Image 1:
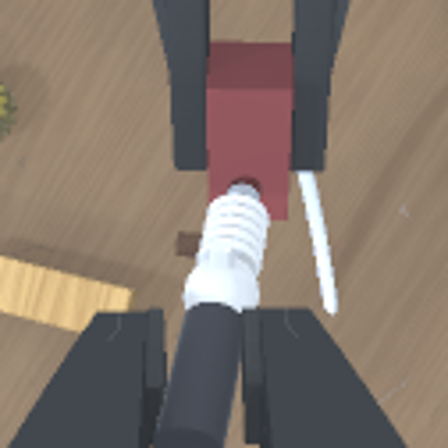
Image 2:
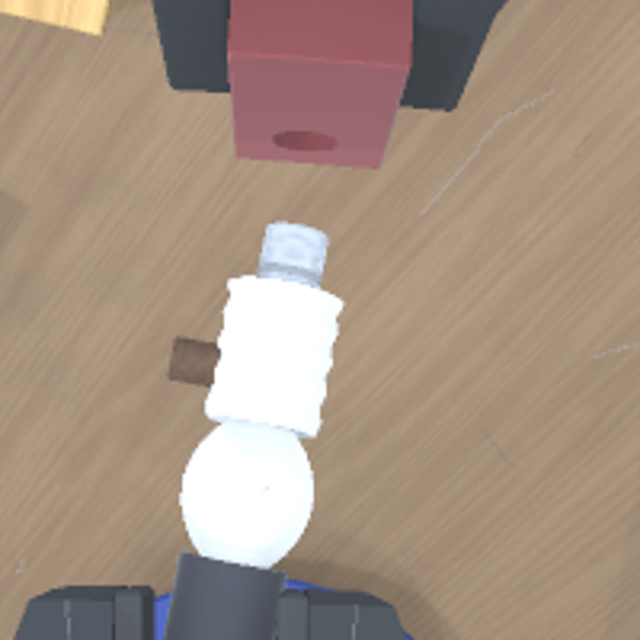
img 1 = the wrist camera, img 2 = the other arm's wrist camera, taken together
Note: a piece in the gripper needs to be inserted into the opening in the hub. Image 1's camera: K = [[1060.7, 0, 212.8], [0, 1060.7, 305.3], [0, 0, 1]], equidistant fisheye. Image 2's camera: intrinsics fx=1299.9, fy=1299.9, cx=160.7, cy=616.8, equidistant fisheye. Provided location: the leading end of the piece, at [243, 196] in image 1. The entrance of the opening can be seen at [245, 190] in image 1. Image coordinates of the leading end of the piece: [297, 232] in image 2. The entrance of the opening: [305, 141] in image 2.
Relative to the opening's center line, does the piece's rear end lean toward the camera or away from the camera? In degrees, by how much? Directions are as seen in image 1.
0.2 degrees away

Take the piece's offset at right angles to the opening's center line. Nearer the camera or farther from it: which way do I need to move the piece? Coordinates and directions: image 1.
Farther from it.

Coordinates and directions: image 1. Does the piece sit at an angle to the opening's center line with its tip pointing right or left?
right

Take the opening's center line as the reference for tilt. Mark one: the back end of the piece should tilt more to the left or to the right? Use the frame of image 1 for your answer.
right
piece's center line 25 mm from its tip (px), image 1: [220, 299]
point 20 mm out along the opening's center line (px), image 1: [242, 265]
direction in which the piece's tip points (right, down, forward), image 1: [0.16, -0.71, 0.68]
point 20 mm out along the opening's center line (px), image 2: [291, 340]
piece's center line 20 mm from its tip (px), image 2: [256, 448]
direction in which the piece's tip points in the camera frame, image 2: [0.19, -0.98, -0.07]
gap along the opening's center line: 11.3 mm
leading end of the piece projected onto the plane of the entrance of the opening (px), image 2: [305, 114]
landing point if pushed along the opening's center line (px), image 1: [244, 155]
